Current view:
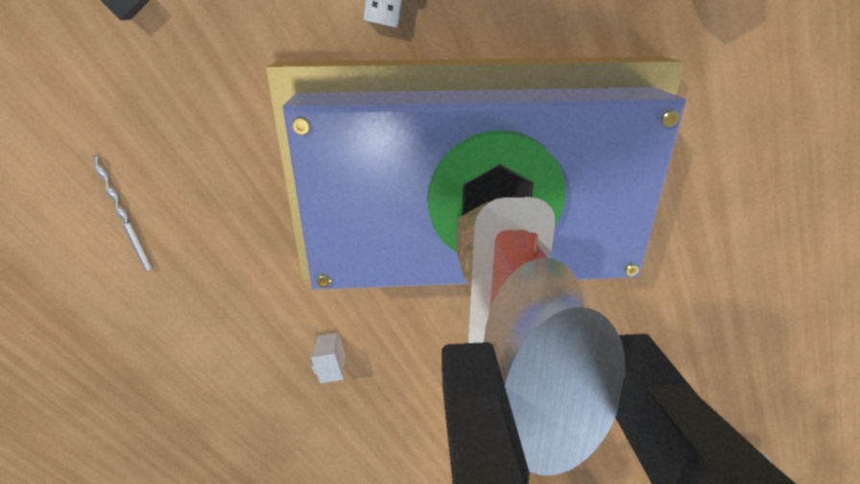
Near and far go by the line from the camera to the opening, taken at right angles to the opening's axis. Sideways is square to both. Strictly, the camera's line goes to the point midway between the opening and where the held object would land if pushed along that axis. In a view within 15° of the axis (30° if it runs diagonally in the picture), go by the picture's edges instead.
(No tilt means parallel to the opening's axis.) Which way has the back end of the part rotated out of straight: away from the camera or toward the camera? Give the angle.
Toward the camera, 4°

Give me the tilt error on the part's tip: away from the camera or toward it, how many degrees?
Away from the camera, 4°

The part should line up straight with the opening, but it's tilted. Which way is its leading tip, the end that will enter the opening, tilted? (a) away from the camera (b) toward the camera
a

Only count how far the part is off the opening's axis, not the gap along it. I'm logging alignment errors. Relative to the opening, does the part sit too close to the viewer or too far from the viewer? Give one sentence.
It sits too far from the viewer.

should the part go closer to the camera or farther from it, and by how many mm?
closer to the camera, 9 mm

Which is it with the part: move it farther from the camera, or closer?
Move it closer to the camera, 9 mm.

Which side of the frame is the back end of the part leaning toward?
Right

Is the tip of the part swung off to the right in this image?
No.

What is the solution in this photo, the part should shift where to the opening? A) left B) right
B

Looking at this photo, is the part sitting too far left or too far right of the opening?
It's sitting too far left.
